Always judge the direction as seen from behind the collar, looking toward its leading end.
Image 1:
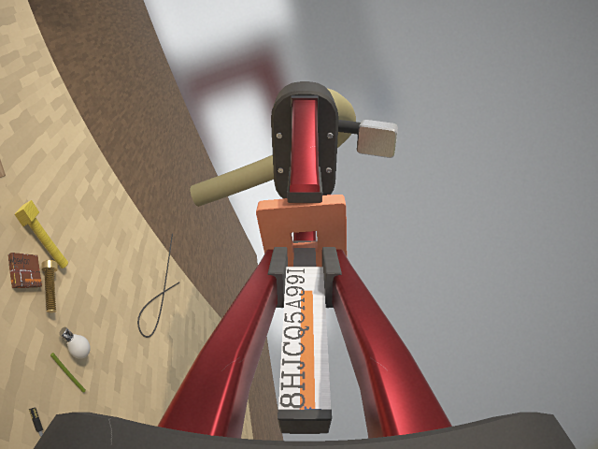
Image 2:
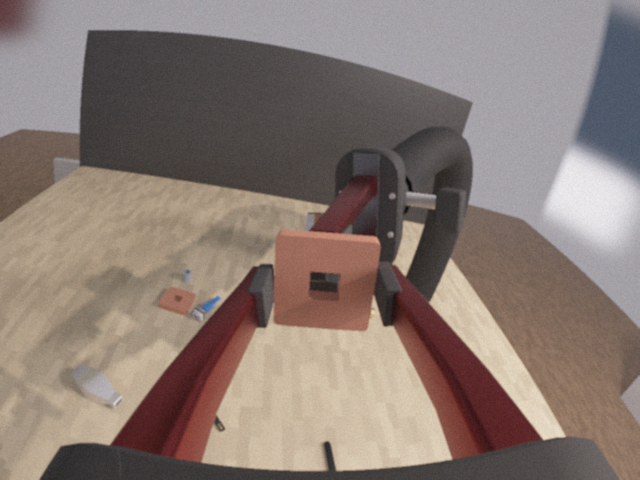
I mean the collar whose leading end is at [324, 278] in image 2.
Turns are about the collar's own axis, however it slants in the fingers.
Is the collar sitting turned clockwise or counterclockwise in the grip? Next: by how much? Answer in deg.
Clockwise, 5°
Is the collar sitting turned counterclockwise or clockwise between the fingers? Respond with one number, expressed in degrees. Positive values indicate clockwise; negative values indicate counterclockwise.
5
